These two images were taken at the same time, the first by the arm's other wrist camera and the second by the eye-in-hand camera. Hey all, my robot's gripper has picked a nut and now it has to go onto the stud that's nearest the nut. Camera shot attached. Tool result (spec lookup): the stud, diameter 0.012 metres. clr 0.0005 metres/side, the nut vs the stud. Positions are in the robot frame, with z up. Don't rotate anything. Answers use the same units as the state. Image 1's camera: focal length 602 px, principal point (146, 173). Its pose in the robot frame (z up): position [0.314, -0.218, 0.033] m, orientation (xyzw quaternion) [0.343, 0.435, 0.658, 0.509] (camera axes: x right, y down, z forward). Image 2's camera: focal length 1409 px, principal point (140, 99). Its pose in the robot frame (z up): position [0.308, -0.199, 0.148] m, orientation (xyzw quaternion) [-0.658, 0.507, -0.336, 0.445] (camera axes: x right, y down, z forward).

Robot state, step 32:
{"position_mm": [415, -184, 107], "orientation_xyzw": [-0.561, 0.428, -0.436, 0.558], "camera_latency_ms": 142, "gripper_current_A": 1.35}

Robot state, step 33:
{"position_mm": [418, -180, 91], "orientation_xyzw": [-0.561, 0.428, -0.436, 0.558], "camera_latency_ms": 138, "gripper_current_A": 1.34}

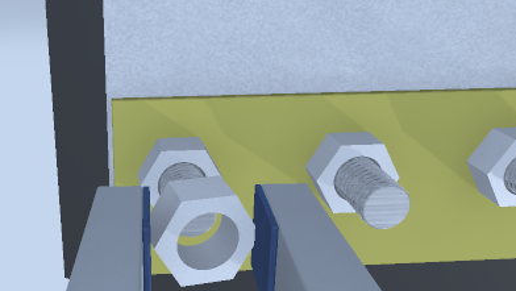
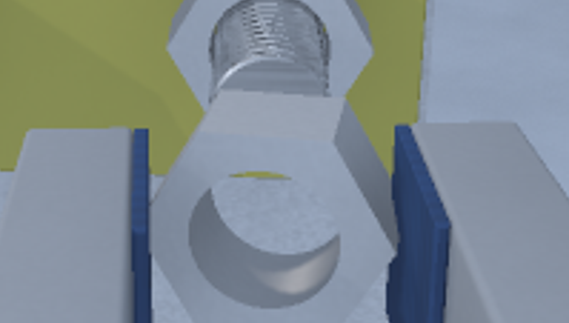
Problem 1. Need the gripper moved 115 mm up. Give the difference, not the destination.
[0, 0, 115]
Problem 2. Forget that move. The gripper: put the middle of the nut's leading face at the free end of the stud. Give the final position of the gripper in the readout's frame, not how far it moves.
[427, -177, 95]
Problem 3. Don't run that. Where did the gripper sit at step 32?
[415, -184, 107]
